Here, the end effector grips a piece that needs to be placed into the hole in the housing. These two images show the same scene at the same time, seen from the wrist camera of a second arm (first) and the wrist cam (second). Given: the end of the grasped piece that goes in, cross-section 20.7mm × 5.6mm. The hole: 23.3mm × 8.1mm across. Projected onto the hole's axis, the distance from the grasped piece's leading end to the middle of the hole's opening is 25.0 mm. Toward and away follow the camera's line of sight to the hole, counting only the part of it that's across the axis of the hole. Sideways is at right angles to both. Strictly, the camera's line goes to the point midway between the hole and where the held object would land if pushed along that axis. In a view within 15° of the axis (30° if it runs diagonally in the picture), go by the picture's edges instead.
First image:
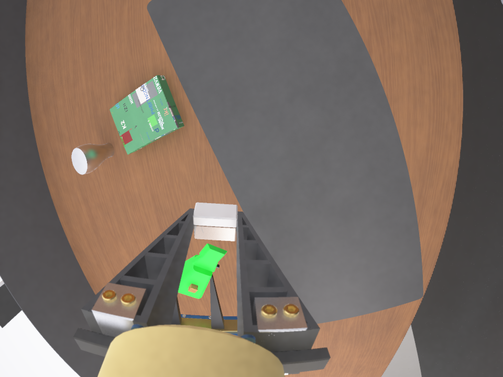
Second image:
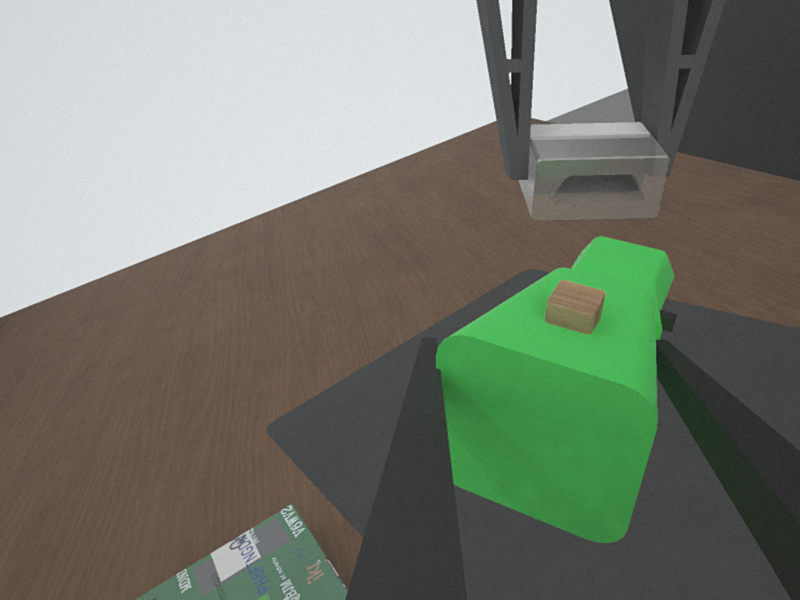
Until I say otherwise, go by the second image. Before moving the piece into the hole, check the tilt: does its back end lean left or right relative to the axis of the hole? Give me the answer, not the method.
left
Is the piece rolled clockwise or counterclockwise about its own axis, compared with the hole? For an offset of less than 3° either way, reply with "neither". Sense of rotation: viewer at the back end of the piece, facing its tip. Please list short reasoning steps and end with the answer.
Across its tip, its midline runs from [587, 243] to [673, 264]
Matched to the hole, that would run from [587, 244] to [673, 263]
So it's rolled about 1° clockwise
Final answer: neither
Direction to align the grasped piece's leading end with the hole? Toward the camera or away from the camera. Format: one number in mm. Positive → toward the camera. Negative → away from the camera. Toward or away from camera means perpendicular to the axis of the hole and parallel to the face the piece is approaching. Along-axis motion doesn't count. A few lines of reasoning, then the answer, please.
The second image: tip at [629, 253], hole at [599, 190]
The first image: tip at [217, 249], hole at [215, 232]
Let g be the gap along the axis, d the offset away from the second image's camera, and s the offset to the right in the second image
s ≈ -0.8 mm
In the second image it looks 15.7 mm out along the axis: 0.5 g + 0.87 d = 15.7
In the first image it looks 15.0 mm out along the axis: 0.7 g - 0.58 d + 0.42 s = 15.0
Solving: g = 25.0 mm, d = 3.7 mm
Final answer: 3.7
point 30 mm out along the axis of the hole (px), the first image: [215, 255]
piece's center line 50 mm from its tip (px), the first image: [194, 275]
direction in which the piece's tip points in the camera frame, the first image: [0.56, -0.69, -0.46]
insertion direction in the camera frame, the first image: [0.10, -0.82, -0.57]
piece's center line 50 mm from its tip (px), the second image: [560, 386]
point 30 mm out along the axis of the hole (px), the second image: [632, 251]
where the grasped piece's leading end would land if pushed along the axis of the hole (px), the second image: [602, 202]
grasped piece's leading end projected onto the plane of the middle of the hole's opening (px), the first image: [217, 229]
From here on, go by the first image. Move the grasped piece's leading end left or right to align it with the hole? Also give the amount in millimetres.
left, 1.5 mm
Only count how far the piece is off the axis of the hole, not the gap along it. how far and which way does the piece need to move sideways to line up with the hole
1.5 mm left
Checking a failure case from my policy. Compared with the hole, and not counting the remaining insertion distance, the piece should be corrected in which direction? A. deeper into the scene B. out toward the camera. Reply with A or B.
B
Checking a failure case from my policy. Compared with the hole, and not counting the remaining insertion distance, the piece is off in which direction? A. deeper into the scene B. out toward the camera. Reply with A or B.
A
